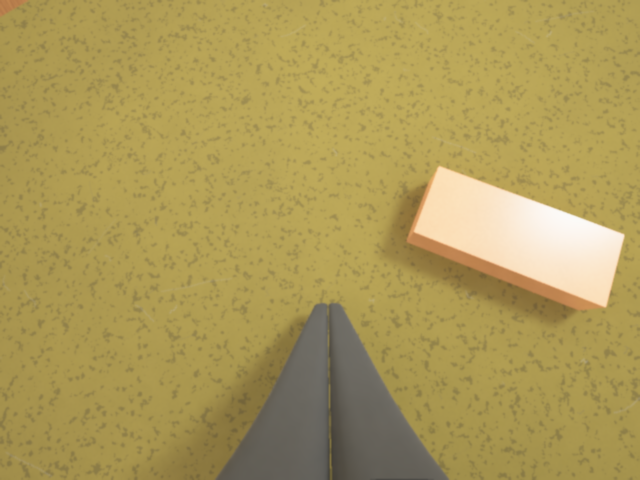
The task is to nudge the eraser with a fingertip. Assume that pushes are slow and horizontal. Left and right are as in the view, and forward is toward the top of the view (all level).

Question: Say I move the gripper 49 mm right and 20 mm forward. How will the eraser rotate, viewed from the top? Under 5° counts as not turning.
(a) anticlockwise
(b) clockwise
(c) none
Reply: b
